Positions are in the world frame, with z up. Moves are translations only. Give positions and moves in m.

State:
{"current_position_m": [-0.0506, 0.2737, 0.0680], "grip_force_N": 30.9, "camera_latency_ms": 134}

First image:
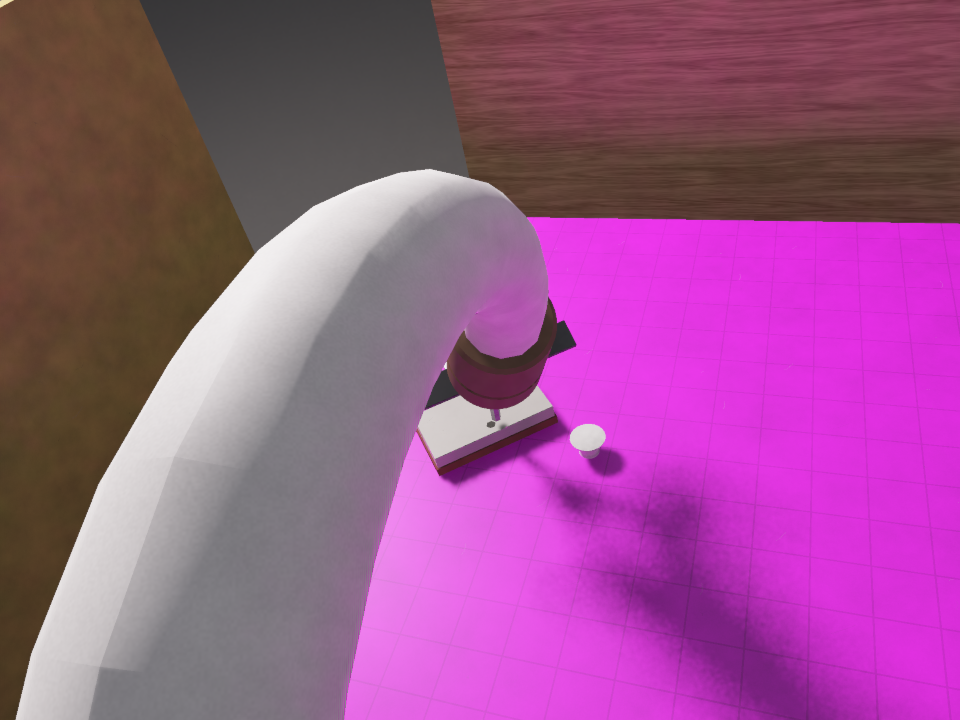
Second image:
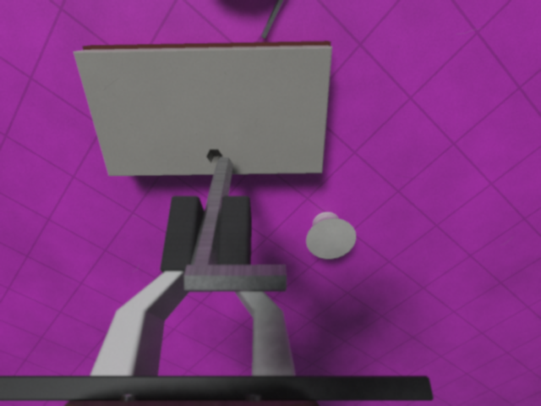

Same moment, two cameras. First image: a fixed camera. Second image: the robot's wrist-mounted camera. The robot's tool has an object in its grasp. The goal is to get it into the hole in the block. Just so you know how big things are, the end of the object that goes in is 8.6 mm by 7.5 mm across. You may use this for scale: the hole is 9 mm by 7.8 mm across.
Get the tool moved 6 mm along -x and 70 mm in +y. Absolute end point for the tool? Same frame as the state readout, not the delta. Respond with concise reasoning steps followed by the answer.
Now at [-0.0506, 0.2737, 0.0680]
Move by [-0.0060, 0.0700, 0.0000]
x: -0.0506 - 0.0060 = -0.0566
y: 0.2737 + 0.0700 = 0.3437
z: 0.0680 + 0.0000 = 0.0680
=> [-0.0566, 0.3437, 0.0680]
